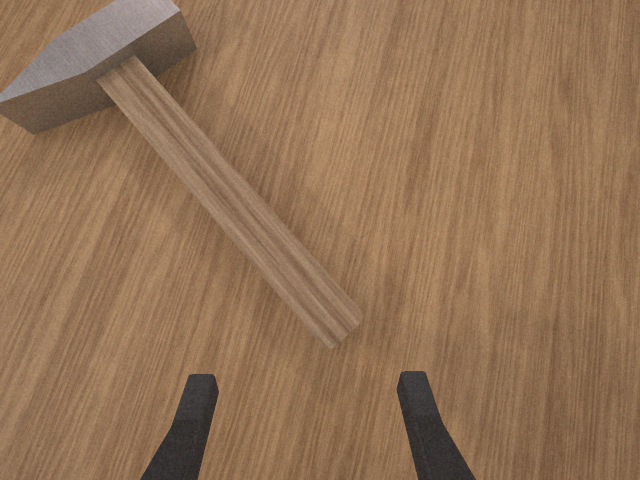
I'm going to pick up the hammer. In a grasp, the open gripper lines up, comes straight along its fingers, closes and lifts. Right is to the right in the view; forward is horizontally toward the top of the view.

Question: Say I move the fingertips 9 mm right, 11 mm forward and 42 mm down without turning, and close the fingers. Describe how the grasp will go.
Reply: It slips out as the fingers close.
